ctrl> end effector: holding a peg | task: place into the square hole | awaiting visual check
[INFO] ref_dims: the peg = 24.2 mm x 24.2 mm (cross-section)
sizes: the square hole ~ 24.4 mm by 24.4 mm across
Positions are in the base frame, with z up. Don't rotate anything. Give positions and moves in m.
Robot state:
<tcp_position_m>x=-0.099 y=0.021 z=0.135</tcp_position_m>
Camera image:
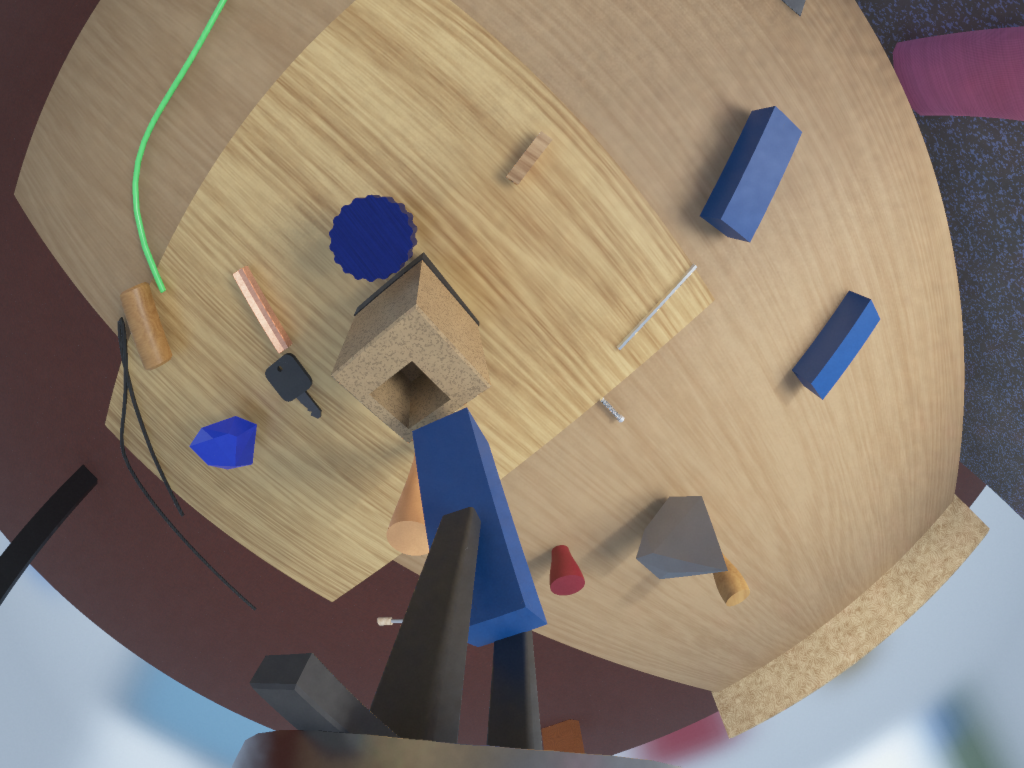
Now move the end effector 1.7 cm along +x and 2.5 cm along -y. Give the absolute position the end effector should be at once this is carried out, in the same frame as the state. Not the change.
x=-0.082 y=-0.004 z=0.135
